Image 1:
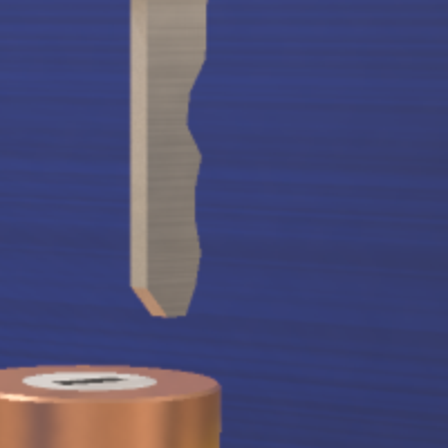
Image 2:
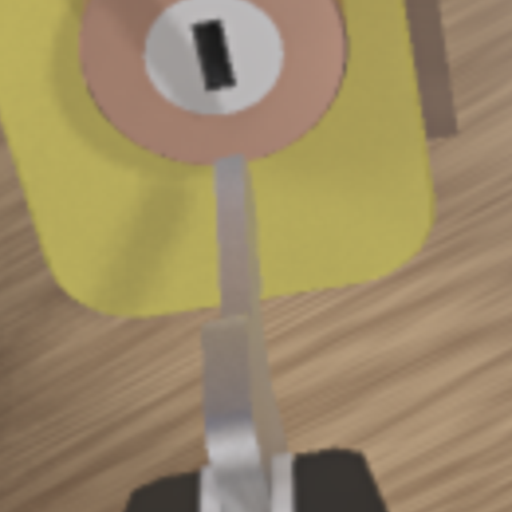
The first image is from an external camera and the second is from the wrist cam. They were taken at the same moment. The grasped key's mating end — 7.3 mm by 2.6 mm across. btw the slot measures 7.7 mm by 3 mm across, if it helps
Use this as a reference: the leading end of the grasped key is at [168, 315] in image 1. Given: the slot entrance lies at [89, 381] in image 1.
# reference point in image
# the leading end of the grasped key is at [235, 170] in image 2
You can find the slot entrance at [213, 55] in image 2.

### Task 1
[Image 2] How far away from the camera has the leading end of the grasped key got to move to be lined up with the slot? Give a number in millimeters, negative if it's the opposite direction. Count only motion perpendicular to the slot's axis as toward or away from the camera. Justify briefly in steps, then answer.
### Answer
Image 2: tip at [235, 170], slot at [213, 55]
Image 1: tip at [168, 315], slot at [89, 381]
Let g be the gap along the axis, d the offset away from image 2's camera, and s the offset to the right in image 2
s ≈ 2.0 mm
In image 2 it looks 11.0 mm out along the axis: 0.5 g + 0.86 d - 0.01 s = 11.0
In image 1 it looks 6.7 mm out along the axis: 0.99 g + 0.05 d + 0.12 s = 6.7
Solving: g = 6.1 mm, d = 9.3 mm
Final answer: -9.3

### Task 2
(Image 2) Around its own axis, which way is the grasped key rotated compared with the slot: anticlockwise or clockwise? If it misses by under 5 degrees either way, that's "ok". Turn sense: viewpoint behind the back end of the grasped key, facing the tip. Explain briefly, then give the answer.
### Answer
Across its tip, its midline runs from [222, 173] to [248, 167]
Matched to the slot, that would run from [222, 173] to [248, 168]
So it's rolled about 2° anticlockwise
Final answer: ok
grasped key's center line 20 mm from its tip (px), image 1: [169, 115]
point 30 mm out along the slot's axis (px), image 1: [92, 78]
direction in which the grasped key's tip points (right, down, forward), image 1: [0.01, 0.99, 0.13]
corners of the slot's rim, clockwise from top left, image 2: [189, 23], [221, 17], [236, 86], [206, 91]
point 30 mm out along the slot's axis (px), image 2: [213, 237]
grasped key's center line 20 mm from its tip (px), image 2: [242, 295]
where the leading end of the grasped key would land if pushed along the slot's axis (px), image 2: [235, 136]
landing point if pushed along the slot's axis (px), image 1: [167, 375]

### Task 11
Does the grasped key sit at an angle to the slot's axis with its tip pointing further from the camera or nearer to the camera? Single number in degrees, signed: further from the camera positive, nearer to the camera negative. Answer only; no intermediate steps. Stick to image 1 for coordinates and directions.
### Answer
-1

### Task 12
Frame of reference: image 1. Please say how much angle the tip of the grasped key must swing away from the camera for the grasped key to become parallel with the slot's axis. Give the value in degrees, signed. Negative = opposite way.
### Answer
+1
